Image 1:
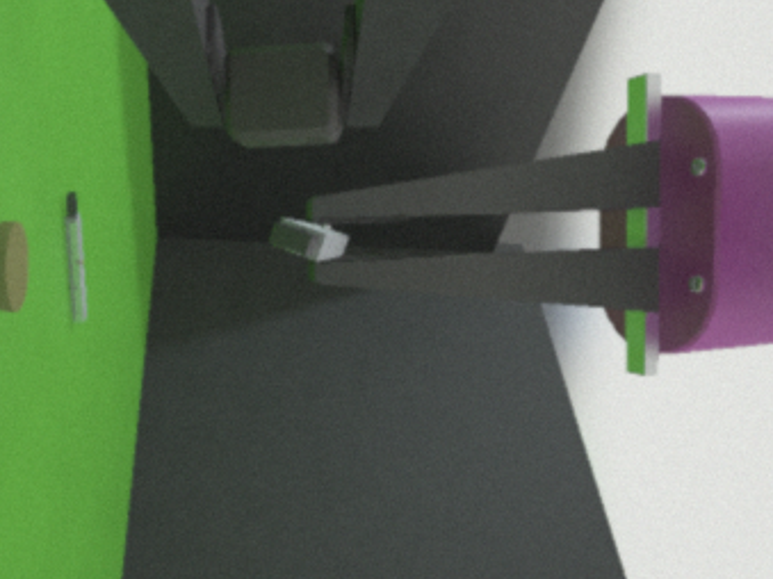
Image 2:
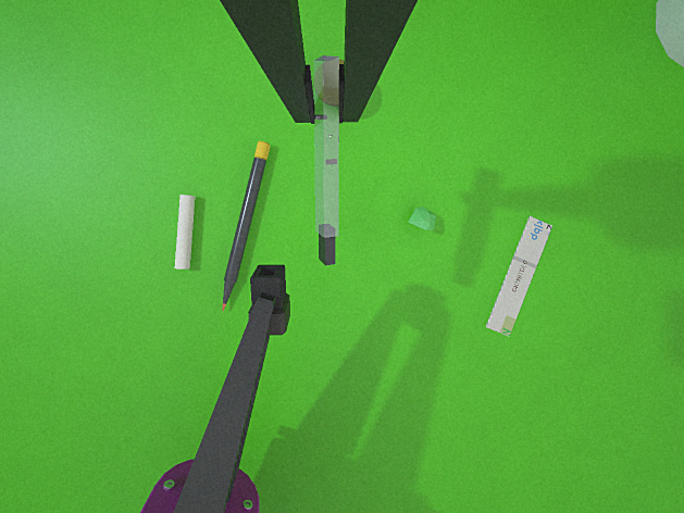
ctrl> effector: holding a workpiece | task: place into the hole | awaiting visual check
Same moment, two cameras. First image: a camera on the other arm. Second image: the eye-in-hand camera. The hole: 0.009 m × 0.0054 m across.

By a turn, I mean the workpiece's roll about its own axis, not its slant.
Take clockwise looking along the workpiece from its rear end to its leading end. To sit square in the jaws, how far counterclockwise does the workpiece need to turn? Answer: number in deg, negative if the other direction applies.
-21.9
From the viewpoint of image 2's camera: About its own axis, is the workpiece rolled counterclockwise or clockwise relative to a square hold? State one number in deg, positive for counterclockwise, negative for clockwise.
21.9
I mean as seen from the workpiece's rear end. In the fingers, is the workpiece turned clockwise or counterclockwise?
Counterclockwise
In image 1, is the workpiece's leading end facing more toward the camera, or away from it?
Toward
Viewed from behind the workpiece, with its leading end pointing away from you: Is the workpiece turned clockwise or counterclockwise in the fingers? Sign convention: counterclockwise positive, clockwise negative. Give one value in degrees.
21.9
